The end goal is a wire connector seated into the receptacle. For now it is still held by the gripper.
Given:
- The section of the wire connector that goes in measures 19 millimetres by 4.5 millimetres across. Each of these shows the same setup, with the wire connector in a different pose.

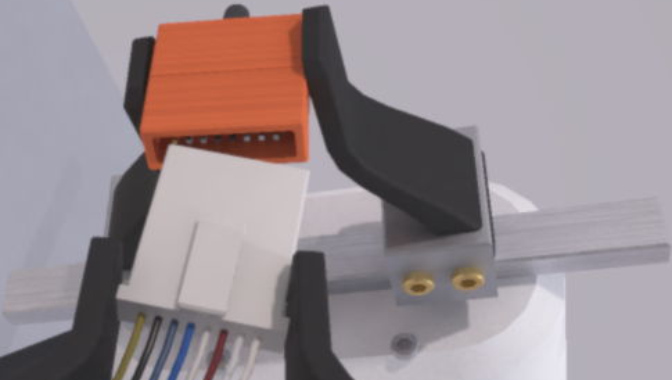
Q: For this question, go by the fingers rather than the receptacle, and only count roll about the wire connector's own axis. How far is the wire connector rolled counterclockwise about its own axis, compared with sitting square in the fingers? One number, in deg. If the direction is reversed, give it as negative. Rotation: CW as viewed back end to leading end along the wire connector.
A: -1
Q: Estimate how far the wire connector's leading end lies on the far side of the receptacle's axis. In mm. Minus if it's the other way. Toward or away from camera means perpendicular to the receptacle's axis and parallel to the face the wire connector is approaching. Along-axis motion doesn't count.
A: 0
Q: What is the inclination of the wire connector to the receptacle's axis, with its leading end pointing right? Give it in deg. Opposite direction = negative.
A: 7
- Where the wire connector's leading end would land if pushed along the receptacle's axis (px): (239, 150)

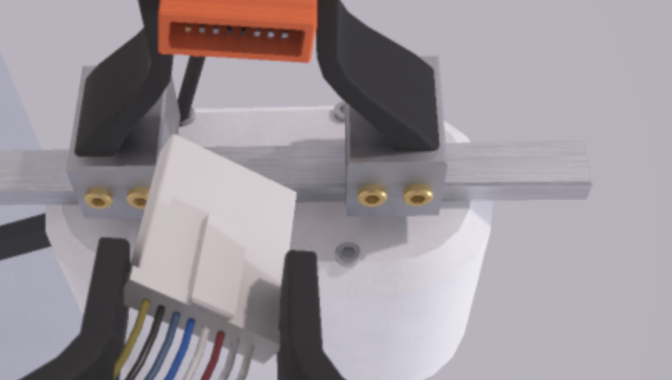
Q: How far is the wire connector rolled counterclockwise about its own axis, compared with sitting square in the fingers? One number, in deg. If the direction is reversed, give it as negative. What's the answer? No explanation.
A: -25
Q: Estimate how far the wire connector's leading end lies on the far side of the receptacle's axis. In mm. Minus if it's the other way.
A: 6
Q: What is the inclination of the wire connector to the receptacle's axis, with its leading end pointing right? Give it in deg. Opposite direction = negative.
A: 6
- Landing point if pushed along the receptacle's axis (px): (234, 69)

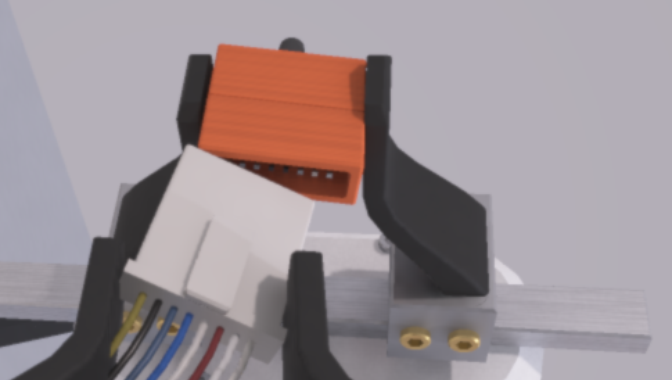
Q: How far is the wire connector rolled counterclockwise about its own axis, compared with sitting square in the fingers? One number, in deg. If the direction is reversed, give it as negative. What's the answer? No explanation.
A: -17
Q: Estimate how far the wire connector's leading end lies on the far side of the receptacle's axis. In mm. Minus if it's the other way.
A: 0
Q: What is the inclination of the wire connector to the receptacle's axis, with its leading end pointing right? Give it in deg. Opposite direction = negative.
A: 8
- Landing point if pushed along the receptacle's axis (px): (247, 175)

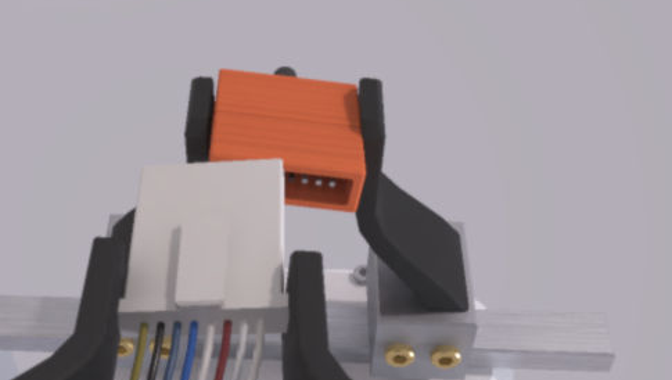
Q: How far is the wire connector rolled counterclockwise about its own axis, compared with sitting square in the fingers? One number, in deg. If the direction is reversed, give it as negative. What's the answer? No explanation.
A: 9
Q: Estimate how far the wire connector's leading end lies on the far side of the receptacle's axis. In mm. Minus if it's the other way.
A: -7
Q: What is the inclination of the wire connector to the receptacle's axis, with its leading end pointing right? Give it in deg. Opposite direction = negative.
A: -1
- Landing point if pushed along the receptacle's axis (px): (215, 142)

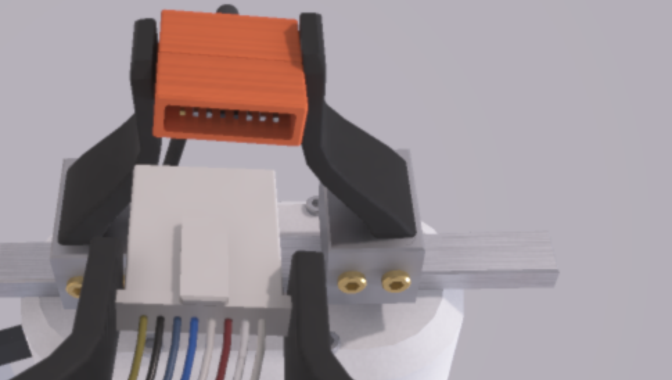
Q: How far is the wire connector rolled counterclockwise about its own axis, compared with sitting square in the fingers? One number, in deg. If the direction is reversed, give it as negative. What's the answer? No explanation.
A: 0
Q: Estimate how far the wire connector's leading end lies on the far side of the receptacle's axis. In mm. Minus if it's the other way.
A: -2
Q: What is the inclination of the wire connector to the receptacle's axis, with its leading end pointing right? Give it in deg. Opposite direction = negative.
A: 0
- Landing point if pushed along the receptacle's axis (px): (204, 113)

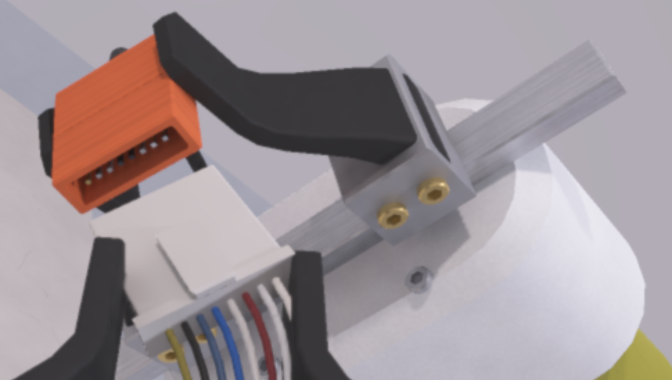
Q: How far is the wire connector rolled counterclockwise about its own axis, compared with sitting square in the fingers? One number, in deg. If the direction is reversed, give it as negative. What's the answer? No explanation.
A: 20
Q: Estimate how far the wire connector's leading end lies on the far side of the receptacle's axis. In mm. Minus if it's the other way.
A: -2
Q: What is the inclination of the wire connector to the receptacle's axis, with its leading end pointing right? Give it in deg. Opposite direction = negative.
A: -16
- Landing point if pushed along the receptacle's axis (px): (151, 152)
